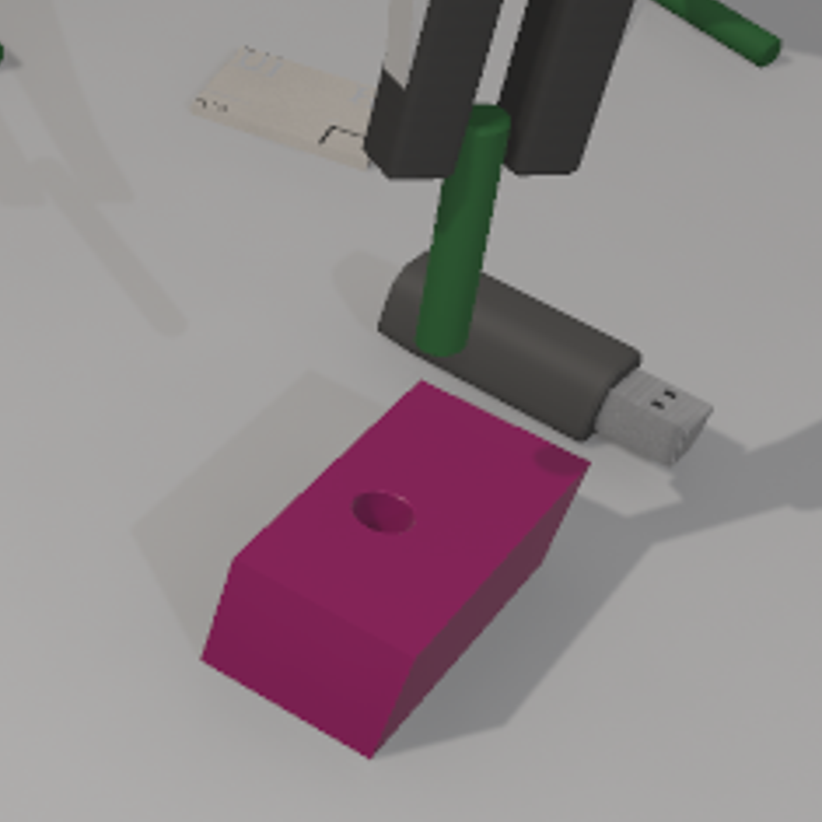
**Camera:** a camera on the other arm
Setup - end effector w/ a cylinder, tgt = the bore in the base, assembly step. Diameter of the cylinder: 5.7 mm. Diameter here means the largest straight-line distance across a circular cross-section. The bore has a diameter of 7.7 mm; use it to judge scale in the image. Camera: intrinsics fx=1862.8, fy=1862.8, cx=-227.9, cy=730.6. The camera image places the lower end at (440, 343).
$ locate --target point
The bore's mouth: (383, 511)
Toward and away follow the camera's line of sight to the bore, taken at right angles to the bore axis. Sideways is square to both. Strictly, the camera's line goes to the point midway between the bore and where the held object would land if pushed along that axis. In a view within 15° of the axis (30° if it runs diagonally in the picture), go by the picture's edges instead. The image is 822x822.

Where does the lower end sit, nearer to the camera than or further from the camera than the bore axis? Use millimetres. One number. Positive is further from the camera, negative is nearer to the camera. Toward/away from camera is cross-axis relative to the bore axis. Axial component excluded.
1

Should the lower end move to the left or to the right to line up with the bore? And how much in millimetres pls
1 mm right

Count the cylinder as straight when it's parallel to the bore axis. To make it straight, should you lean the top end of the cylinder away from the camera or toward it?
away

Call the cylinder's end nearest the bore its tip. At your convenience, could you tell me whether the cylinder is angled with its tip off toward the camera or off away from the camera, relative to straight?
Away

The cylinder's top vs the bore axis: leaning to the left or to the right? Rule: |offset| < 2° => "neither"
left
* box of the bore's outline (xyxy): [352, 490, 415, 532]
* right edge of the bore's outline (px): (414, 521)
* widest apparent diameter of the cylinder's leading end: 43 px
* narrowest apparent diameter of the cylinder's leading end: 26 px
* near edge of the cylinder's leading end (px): (435, 356)
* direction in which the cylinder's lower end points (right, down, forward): [0.12, 0.64, 0.76]
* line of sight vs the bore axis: 52°
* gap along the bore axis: 24 mm
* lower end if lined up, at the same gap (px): (446, 352)
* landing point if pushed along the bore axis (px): (378, 502)
